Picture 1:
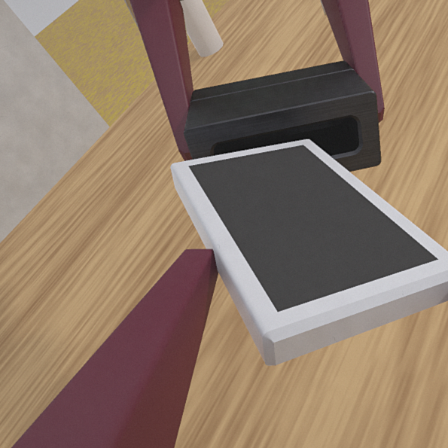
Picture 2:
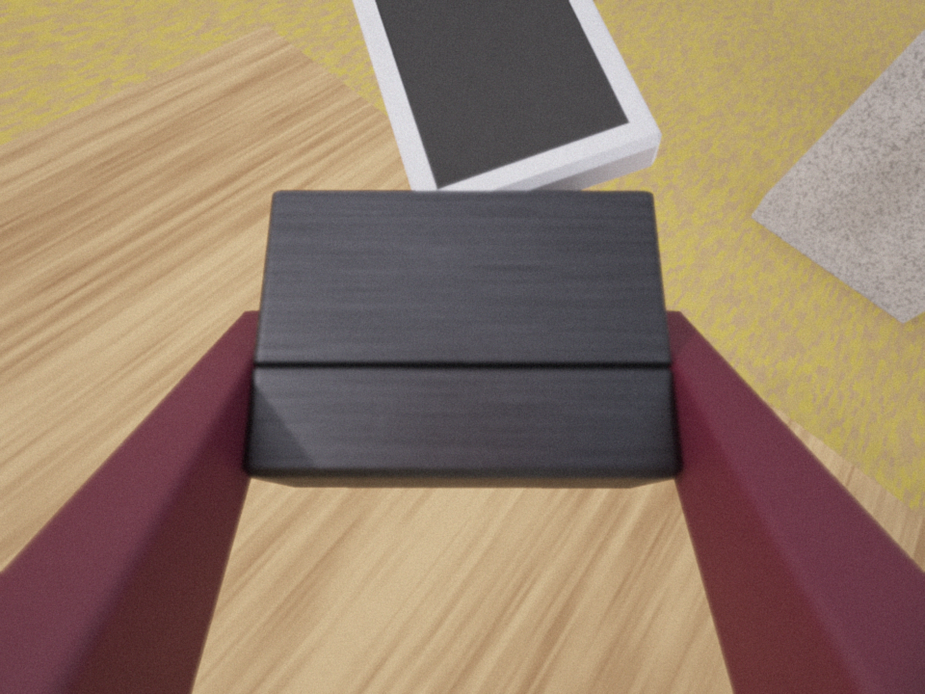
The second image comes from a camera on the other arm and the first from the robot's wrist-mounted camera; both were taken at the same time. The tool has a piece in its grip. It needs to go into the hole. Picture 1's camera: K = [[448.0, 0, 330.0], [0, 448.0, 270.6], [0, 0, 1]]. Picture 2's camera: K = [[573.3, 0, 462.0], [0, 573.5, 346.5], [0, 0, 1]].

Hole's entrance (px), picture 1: [288, 148]
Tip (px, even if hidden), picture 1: [244, 162]
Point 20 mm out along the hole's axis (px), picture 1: [296, 175]
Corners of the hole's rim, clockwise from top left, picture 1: [211, 146], [357, 116], [360, 150], [221, 180]
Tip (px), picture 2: [542, 194]
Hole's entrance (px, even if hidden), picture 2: [462, 228]
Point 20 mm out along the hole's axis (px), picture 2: [463, 130]
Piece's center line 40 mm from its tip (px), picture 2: [476, 30]
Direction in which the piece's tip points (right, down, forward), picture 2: [0.28, 0.90, -0.34]
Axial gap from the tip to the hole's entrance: 6.0 mm
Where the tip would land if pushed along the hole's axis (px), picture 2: [544, 225]
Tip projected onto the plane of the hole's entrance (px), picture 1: [243, 154]
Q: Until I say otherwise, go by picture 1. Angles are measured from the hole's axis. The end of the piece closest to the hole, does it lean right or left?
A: It leans left.
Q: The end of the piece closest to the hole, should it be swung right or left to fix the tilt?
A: It should be swung right.
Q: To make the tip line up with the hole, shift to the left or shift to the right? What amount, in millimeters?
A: Right, 13.9 mm
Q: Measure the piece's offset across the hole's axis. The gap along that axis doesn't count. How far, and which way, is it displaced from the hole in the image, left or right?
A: 13.9 mm left
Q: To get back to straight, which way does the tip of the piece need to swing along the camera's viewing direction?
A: Away from the camera
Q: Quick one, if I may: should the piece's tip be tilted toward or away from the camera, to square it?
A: Away
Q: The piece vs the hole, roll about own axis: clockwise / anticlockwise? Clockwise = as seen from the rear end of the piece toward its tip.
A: Clockwise
